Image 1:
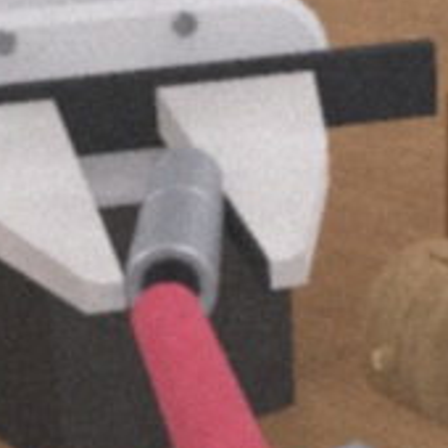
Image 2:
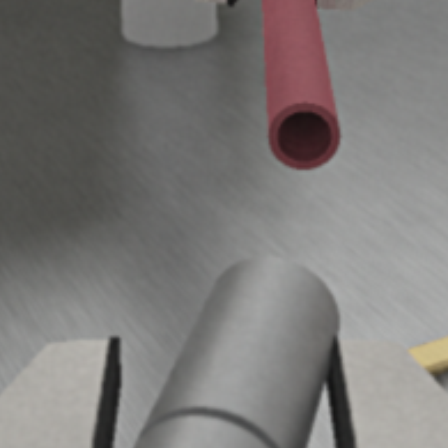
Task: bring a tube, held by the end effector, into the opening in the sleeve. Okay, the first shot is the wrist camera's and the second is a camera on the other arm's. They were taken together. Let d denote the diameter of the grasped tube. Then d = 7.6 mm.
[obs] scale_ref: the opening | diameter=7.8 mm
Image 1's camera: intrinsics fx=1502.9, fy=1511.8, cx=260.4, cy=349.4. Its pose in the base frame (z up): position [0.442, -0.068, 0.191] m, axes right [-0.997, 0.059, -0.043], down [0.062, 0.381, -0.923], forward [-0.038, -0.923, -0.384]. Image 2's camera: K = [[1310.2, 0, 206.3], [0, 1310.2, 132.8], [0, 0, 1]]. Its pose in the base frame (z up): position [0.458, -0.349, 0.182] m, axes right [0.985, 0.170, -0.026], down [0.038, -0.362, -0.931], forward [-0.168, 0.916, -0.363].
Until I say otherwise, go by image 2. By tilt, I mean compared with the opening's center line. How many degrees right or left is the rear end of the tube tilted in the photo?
10.9° left.

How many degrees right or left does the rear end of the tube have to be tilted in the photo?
10.9° right.

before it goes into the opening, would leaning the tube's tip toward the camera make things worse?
yes

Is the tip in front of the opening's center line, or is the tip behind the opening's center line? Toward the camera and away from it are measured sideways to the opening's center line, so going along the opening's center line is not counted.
In front

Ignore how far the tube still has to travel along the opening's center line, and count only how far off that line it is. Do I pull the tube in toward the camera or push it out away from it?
Push it out away from the camera, 5.8 mm.

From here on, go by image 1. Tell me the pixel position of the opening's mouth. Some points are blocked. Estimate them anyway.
(170, 289)

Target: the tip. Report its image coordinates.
(166, 316)

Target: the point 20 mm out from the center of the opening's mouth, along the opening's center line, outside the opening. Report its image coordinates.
(160, 351)

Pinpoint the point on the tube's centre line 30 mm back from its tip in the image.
(214, 433)

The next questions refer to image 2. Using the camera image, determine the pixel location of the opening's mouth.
(273, 315)

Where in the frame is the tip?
(304, 136)

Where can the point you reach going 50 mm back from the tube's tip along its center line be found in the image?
(289, 8)

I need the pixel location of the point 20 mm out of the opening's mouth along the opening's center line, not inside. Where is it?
(309, 221)

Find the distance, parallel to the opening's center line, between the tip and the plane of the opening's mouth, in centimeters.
2.62 cm

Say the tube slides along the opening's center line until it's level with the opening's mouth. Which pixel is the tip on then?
(255, 244)

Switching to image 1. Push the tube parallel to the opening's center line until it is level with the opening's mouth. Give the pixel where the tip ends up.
(178, 238)
